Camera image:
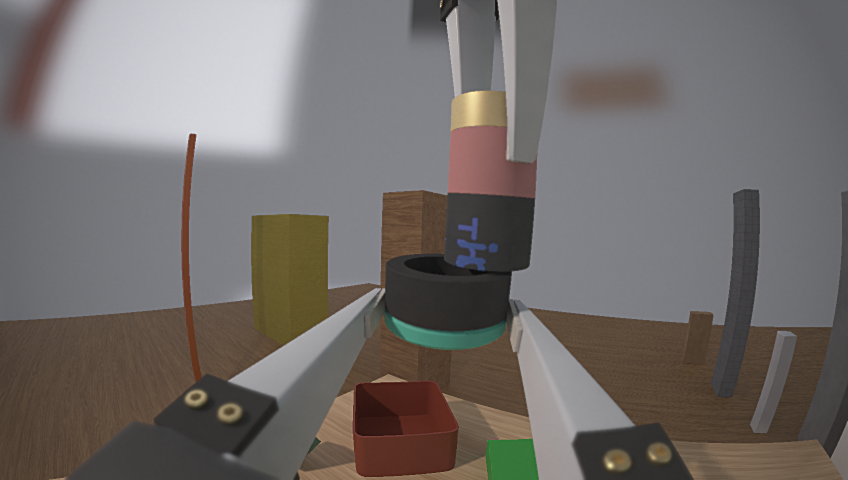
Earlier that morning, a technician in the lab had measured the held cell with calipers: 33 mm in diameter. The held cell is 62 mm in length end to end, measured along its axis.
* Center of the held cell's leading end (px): (486, 262)
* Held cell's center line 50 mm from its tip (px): (494, 131)
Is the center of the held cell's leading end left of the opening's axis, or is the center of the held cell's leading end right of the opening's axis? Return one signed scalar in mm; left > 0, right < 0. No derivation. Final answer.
-14.1
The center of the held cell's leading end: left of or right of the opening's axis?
Right
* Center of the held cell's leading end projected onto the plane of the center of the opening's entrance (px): (486, 265)
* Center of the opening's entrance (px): (449, 264)
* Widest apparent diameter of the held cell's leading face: 85 px
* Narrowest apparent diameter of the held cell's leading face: 17 px
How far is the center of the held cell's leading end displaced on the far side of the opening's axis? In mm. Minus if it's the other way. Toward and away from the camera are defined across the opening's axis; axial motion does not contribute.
4.0
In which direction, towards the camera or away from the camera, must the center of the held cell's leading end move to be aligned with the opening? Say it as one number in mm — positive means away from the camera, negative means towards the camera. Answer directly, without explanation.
-4.0
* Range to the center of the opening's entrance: 12.0 cm
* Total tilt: 0 degrees
